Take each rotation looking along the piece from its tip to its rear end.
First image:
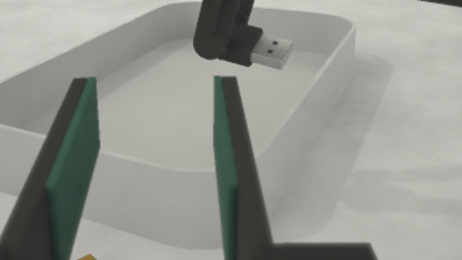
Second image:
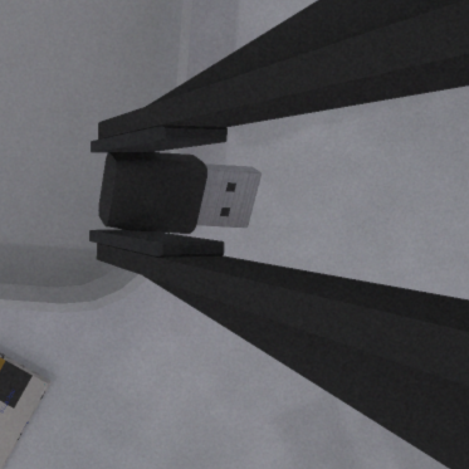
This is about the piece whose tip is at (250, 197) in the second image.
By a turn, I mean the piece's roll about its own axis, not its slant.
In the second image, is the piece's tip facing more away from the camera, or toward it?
Away

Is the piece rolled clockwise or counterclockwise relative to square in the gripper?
Counterclockwise

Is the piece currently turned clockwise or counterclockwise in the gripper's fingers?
Counterclockwise
